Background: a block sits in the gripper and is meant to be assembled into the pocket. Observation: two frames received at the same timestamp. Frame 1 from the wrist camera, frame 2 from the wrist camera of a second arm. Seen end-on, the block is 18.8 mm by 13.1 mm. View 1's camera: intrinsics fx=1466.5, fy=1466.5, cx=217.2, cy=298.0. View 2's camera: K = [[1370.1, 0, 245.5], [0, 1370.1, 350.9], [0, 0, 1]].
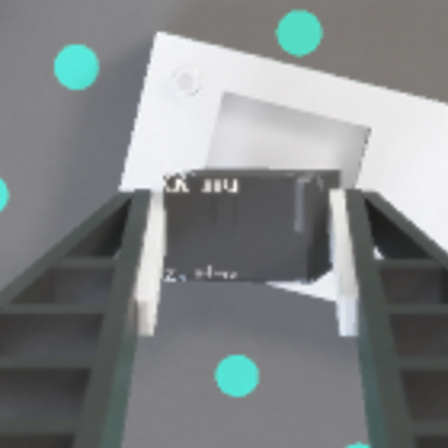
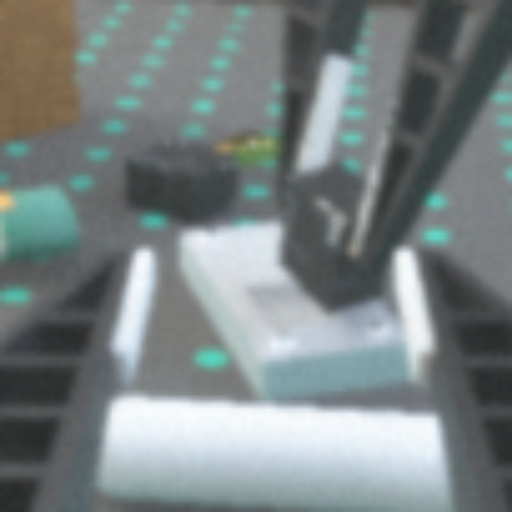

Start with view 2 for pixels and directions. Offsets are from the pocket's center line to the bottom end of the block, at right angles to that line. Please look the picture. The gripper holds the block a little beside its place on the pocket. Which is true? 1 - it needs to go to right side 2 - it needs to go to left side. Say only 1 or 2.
2
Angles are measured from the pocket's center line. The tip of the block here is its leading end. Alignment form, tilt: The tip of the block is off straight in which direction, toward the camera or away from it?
The tip is off straight by 12° away from the camera.
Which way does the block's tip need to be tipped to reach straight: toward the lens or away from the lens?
Toward the lens, by 12°.
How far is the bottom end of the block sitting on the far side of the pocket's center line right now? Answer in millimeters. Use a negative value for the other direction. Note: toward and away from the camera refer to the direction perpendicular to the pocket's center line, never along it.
2.6
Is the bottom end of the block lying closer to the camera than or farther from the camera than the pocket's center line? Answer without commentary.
Farther
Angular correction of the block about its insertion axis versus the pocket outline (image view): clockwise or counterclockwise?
clockwise
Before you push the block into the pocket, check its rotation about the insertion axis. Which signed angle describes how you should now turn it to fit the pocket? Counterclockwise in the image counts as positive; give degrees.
-14°
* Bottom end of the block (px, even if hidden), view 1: (272, 216)
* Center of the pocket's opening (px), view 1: (283, 163)
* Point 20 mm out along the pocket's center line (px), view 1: (287, 178)
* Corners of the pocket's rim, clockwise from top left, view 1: (223, 90), (371, 127), (343, 234), (196, 198)
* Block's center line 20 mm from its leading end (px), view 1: (240, 228)
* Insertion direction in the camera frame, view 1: [0.02, -0.19, 0.98]
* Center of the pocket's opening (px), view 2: (294, 304)
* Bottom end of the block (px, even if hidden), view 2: (328, 282)
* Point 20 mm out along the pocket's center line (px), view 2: (297, 211)
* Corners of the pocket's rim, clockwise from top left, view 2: (242, 286), (313, 278), (349, 322), (274, 332)
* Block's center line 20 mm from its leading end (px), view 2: (341, 200)
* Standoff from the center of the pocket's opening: 3.8 mm
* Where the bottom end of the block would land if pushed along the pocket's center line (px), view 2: (327, 300)
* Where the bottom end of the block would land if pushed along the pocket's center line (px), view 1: (272, 212)
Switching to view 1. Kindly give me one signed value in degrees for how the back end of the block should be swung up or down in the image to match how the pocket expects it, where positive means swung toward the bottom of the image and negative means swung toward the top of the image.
+3°
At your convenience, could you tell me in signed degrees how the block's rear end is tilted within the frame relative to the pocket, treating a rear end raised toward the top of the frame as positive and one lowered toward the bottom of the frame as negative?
+3°
